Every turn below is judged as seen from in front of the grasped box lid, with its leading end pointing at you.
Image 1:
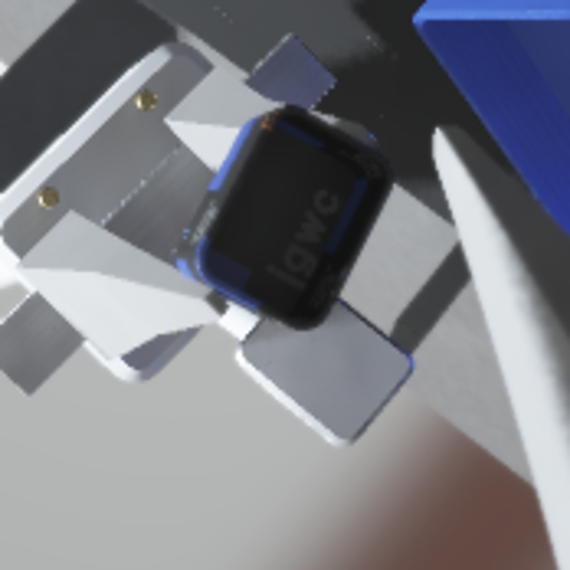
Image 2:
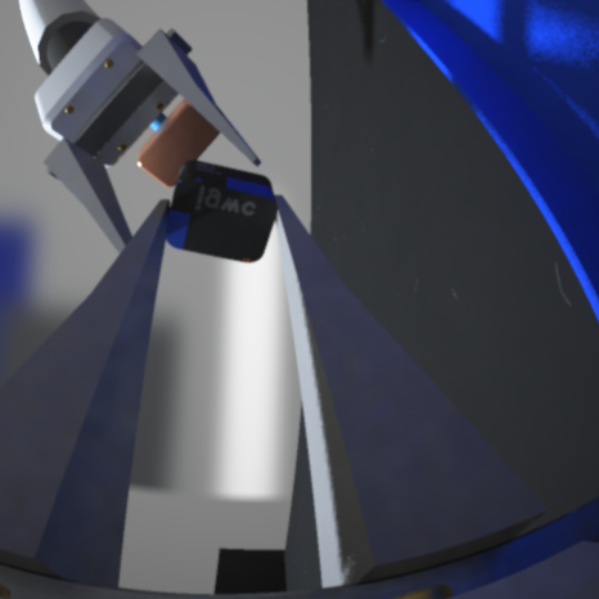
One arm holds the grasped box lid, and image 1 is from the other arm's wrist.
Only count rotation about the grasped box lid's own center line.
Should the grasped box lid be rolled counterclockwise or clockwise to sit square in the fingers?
Clockwise

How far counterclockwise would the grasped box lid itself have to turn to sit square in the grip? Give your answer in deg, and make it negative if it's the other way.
-16
